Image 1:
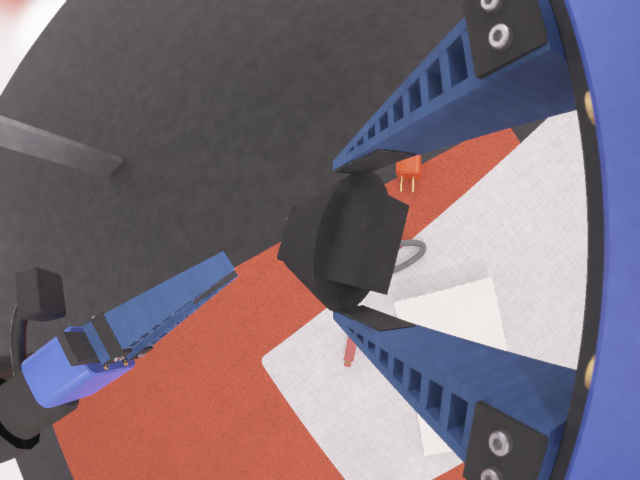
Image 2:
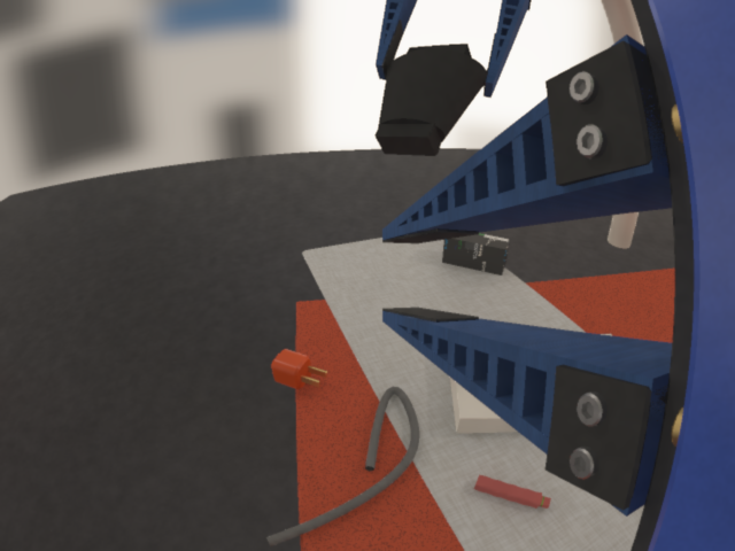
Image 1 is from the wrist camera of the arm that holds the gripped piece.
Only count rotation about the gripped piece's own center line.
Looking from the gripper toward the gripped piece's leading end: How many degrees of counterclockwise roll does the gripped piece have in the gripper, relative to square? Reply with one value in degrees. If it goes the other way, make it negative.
-16.7
